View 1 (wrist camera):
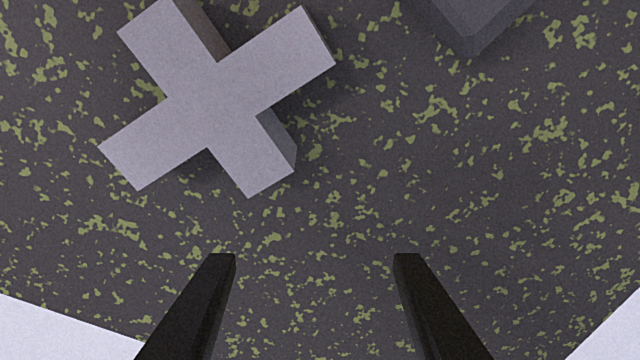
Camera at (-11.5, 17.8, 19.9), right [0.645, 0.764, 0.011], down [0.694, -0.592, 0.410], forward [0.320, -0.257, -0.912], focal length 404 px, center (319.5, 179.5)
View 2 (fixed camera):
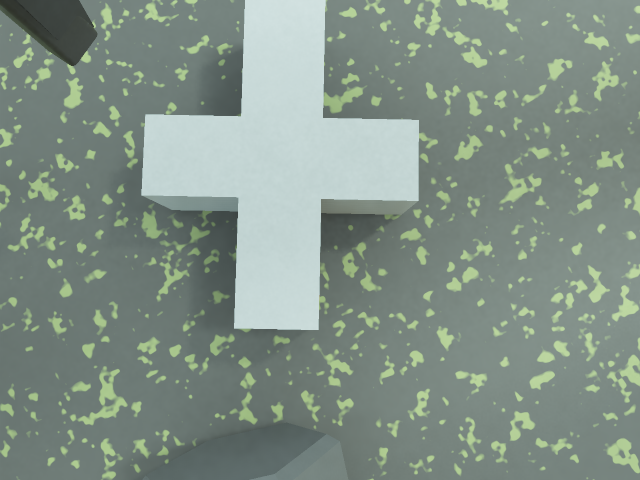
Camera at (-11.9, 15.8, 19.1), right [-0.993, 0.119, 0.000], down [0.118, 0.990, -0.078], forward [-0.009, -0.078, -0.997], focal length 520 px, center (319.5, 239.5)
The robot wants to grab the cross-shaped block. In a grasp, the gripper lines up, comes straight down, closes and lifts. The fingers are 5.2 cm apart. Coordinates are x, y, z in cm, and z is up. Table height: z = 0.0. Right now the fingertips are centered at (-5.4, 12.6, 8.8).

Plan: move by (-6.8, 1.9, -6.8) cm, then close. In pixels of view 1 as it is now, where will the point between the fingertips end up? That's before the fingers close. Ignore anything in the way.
(245, 39)

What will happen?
A finger hits the cross-shaped block on the way in.
